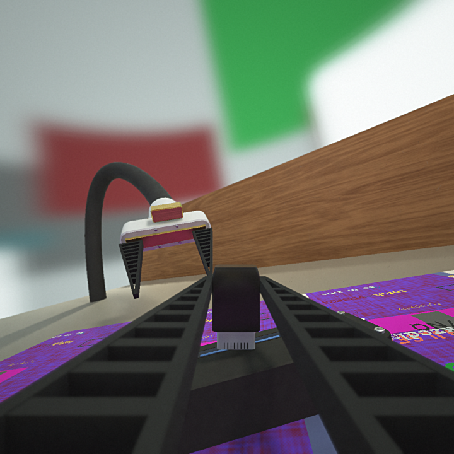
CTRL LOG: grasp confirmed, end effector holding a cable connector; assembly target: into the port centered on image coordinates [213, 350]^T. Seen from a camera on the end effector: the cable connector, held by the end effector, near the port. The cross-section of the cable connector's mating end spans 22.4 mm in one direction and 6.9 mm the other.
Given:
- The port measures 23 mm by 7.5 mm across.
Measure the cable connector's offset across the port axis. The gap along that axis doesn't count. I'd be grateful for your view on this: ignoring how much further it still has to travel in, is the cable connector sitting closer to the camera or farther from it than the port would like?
closer

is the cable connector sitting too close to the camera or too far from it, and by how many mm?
too close to the camera, 11 mm

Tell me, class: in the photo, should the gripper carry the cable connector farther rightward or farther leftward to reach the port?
It should carry it farther leftward.

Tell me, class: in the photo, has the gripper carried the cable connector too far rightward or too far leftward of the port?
It has carried it too far rightward.

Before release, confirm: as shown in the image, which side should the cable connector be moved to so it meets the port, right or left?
Left

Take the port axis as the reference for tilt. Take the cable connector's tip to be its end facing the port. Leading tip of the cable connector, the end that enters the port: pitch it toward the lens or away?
Toward the lens

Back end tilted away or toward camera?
toward

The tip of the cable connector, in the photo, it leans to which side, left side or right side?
left

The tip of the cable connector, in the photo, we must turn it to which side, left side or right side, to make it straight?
right

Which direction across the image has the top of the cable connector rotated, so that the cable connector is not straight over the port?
Right

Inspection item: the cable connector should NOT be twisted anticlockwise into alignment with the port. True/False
False

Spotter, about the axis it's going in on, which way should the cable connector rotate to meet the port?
Counterclockwise
